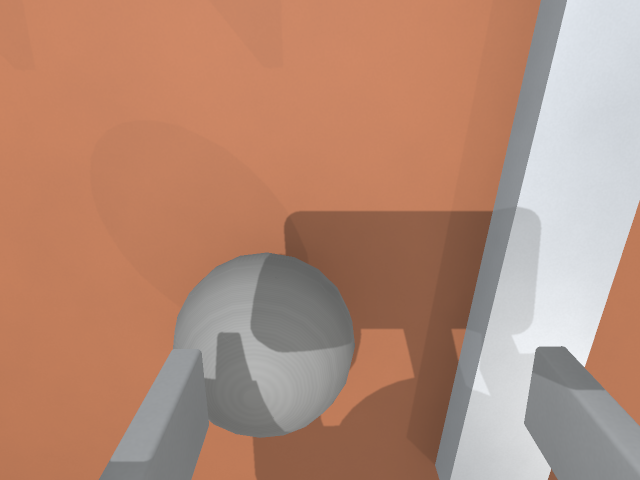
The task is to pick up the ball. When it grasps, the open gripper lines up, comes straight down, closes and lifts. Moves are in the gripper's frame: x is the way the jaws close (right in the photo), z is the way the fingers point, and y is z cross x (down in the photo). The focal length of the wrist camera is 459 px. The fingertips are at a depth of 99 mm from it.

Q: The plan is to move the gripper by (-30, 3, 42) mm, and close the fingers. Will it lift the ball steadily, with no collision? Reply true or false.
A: true

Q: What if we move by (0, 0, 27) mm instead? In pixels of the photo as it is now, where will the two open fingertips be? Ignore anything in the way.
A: (230, 323) and (483, 321)

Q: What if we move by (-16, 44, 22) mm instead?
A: (181, 468) and (418, 466)

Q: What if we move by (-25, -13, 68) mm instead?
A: (176, 232) and (375, 231)
